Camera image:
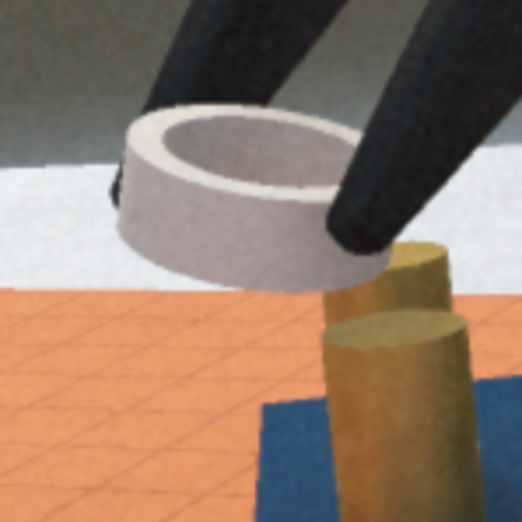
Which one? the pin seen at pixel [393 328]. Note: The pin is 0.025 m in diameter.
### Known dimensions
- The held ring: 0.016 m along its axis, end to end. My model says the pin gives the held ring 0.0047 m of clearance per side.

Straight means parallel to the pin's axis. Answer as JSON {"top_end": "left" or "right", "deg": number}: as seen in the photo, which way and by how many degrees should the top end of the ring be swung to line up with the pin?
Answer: {"top_end": "left", "deg": 14}
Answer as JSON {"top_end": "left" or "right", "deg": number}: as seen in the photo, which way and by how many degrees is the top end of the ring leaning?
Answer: {"top_end": "right", "deg": 14}
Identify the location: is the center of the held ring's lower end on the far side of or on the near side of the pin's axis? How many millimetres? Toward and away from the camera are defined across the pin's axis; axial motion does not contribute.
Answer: Can't tell exactly from this view: somewhere between 6.0 mm to the near side and 5.0 mm to the far side. A closer look or another angle would help.
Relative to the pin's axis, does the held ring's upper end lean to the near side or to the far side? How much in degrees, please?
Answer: Near side, 10°
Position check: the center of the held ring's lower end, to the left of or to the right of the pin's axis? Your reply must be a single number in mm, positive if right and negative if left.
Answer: -21.6
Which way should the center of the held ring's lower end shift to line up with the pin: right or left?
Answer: Right
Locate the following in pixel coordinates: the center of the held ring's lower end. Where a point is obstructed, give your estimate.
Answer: [254, 240]
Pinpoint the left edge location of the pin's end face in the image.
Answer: [320, 336]
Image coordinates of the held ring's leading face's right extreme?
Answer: [389, 255]
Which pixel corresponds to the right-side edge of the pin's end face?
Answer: [466, 319]
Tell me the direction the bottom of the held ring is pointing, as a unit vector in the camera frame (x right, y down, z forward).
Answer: [-0.18, 0.94, 0.30]
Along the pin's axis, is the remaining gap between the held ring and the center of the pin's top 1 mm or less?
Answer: No
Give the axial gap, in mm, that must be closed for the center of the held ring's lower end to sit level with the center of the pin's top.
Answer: 17.7 mm
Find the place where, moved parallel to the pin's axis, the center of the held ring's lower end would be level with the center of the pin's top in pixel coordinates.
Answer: [265, 342]
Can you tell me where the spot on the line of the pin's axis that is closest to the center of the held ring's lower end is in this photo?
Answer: [383, 226]
